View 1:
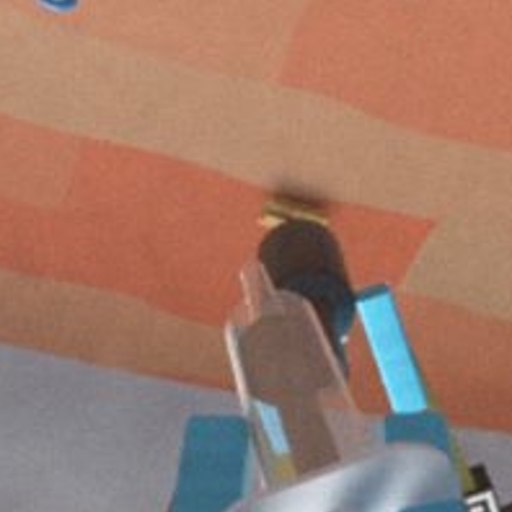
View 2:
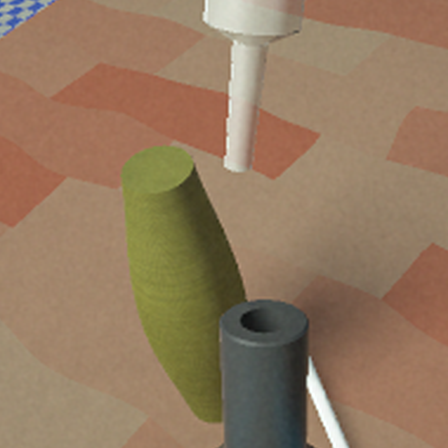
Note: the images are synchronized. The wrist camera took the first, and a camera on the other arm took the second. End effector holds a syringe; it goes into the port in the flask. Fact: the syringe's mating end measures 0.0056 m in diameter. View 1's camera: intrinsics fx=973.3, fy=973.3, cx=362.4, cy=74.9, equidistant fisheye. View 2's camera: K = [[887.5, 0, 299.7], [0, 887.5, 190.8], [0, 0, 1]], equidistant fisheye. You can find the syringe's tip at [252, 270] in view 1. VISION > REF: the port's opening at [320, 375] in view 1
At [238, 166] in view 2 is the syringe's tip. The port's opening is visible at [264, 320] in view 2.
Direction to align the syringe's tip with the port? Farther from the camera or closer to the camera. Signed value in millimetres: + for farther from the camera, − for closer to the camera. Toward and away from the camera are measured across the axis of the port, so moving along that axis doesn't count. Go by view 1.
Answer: +31.4

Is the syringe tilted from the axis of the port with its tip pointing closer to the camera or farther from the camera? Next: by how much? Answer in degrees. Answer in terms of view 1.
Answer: 0.3° farther

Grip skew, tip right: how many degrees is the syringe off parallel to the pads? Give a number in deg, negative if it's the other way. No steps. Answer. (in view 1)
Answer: -10.5

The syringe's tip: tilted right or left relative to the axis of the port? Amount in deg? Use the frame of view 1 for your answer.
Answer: 5.9° left

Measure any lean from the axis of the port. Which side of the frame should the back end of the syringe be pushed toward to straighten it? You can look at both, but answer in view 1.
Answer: Left
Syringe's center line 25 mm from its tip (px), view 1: [272, 332]
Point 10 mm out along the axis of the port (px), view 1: [325, 400]
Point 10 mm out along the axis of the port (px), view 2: [263, 255]
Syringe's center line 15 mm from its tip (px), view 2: [247, 80]
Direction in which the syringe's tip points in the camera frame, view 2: [-0.11, 0.91, 0.39]
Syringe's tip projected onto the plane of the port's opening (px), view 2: [239, 221]
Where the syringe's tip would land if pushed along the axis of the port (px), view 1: [251, 249]
